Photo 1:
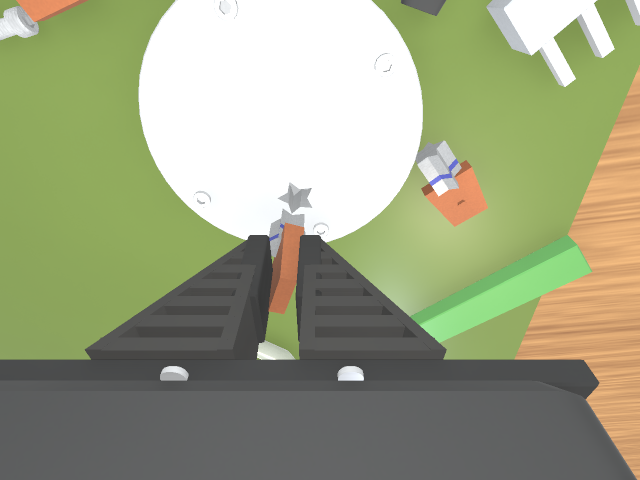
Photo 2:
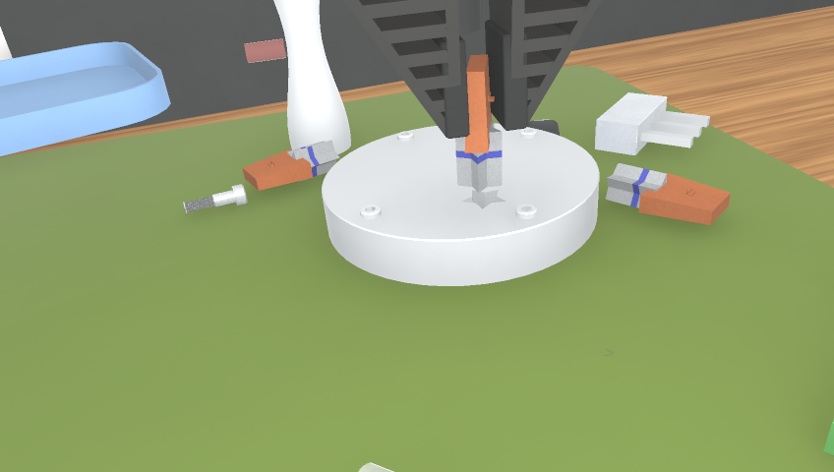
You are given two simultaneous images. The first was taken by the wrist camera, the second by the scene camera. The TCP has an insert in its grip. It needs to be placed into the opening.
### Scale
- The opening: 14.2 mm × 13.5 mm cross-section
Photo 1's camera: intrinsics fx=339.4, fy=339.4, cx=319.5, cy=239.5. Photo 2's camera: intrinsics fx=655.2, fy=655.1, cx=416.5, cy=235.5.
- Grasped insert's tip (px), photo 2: (480, 182)

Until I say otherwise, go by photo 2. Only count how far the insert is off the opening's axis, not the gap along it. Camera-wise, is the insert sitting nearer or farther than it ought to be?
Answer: nearer

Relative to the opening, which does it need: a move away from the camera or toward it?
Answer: away
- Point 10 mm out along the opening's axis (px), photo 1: (295, 212)
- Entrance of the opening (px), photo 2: (484, 198)
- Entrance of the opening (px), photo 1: (296, 198)
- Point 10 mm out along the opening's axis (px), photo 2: (482, 169)

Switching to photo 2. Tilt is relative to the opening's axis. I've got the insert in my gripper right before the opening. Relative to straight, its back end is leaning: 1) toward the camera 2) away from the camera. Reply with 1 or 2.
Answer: 1

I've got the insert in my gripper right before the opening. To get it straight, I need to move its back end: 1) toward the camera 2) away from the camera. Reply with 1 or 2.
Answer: 2

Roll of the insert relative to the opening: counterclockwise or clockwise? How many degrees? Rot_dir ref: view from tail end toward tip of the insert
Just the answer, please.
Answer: 0°
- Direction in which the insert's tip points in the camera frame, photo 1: [-0.01, -0.63, 0.78]
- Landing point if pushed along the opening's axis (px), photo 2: (481, 207)
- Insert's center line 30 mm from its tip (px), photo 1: (283, 280)

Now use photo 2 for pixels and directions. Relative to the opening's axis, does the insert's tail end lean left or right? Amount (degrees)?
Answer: Right, 1°
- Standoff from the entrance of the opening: 8.4 mm
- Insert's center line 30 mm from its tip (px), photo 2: (477, 86)

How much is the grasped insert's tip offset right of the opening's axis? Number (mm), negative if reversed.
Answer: -1.0

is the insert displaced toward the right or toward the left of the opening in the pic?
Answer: toward the left
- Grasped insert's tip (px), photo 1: (289, 222)
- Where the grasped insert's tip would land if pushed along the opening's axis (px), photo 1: (291, 210)

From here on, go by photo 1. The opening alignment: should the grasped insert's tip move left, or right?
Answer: Right

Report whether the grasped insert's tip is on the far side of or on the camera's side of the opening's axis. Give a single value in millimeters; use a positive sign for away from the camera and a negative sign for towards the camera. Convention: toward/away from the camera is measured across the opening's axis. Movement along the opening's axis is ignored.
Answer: 5.9
